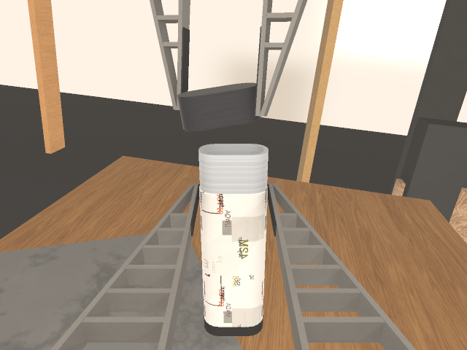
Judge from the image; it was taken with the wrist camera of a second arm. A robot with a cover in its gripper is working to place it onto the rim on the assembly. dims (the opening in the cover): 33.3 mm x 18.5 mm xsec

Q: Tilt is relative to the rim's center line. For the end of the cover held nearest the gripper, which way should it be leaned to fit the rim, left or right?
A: right

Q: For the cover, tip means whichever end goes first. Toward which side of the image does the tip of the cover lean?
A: Right

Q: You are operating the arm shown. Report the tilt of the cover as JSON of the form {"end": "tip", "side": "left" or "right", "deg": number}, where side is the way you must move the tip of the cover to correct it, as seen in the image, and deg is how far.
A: {"end": "tip", "side": "left", "deg": 7}

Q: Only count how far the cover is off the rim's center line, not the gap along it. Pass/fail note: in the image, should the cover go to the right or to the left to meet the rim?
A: To the right
